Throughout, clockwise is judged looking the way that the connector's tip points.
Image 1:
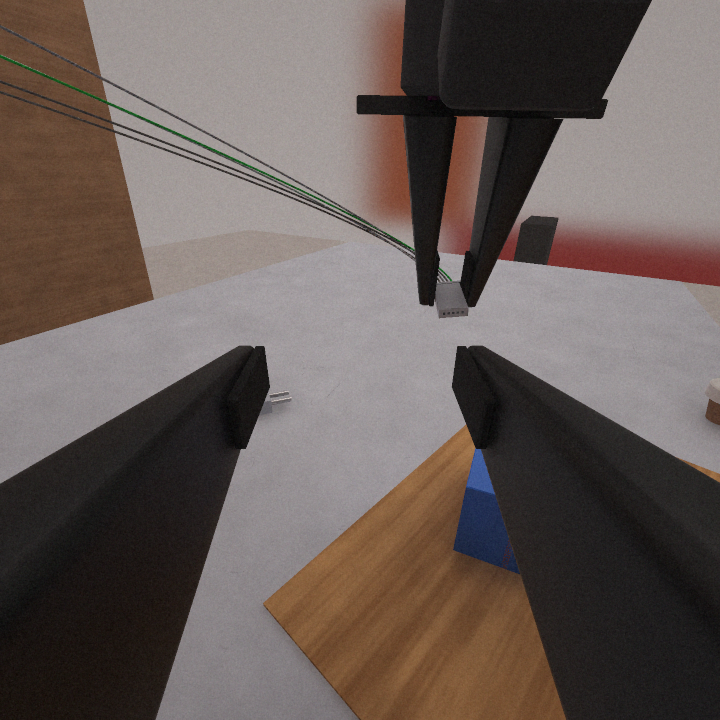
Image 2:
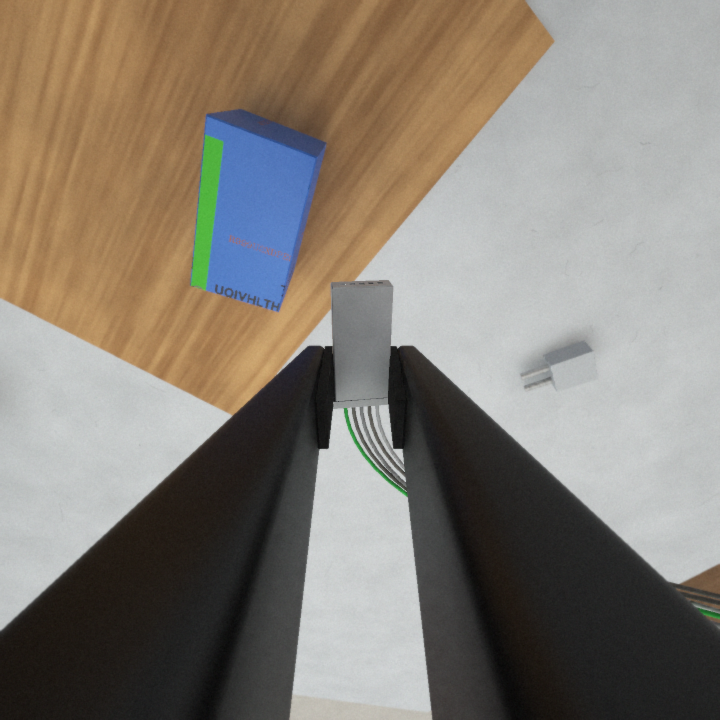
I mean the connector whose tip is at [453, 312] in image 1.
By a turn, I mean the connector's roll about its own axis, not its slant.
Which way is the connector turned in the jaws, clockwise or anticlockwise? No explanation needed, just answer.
clockwise
